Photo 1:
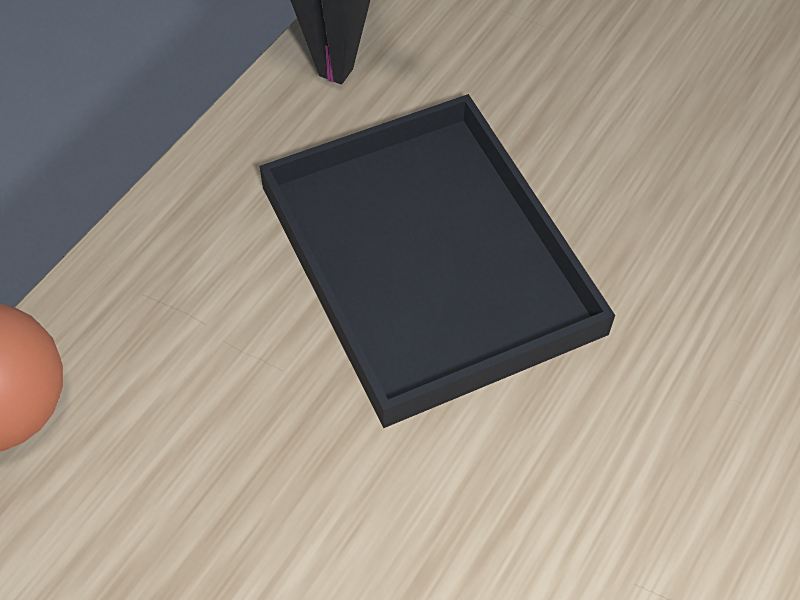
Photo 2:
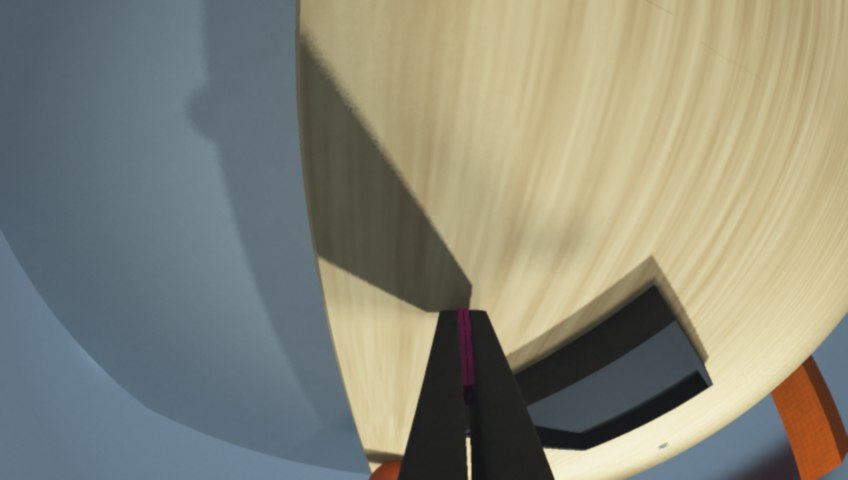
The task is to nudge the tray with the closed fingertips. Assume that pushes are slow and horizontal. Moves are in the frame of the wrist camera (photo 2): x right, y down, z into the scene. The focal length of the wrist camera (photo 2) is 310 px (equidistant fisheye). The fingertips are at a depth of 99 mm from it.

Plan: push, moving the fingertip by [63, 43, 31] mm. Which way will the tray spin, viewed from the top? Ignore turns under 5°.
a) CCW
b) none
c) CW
b

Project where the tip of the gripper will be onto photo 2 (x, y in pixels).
[575, 380]

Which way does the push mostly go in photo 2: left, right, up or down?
right

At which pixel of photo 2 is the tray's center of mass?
[608, 396]

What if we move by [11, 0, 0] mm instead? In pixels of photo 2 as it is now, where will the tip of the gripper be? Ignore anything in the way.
[493, 319]

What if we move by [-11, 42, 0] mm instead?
[428, 427]

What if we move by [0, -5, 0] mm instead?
[461, 304]
